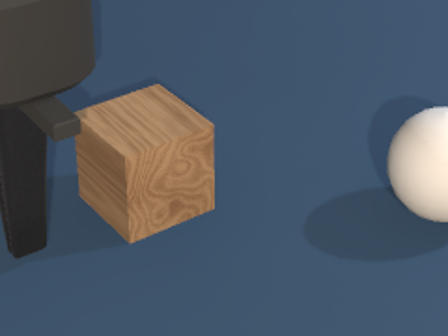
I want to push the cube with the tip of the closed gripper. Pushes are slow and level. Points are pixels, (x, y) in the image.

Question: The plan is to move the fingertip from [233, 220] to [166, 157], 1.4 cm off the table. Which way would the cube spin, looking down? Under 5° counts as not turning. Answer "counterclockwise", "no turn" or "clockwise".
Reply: counterclockwise
